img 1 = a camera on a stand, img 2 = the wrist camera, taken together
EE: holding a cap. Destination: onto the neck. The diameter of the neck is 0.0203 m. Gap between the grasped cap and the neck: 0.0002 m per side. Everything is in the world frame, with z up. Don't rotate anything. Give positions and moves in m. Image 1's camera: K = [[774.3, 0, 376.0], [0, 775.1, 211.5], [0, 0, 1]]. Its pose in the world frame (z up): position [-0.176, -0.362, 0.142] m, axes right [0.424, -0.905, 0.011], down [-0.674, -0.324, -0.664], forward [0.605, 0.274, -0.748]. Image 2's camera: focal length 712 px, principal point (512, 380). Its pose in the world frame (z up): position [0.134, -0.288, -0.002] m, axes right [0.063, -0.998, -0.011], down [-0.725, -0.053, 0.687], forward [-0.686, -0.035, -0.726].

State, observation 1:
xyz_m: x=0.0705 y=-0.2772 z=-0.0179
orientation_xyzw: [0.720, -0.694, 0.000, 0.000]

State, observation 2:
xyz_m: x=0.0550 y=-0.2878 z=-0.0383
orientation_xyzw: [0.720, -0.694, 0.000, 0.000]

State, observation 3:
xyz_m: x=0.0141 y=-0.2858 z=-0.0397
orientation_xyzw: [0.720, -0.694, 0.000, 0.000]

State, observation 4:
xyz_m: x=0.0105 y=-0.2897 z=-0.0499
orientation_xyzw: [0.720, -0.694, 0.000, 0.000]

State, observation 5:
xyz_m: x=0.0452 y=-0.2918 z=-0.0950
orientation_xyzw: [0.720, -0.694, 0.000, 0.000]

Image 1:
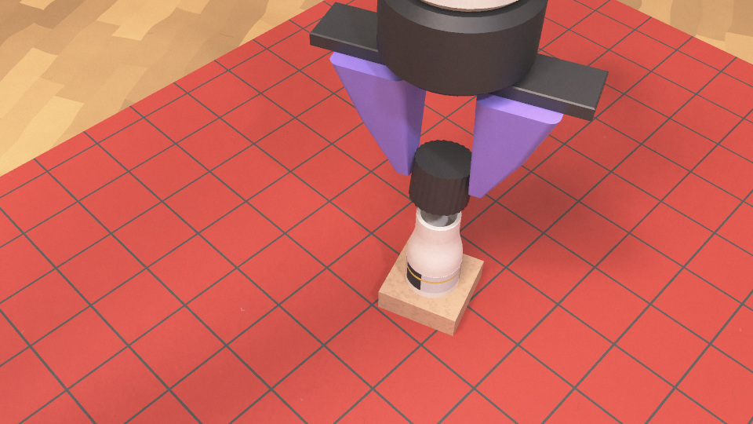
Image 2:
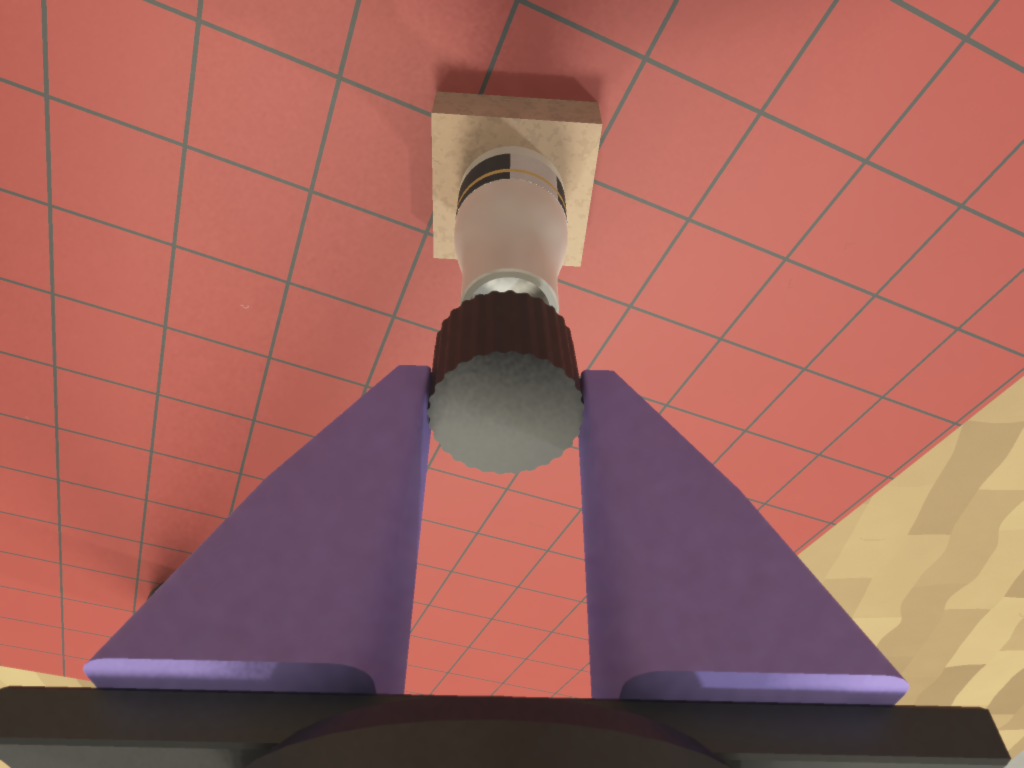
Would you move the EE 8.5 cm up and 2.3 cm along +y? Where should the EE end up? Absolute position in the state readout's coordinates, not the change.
x=0.0452 y=-0.2688 z=-0.0100
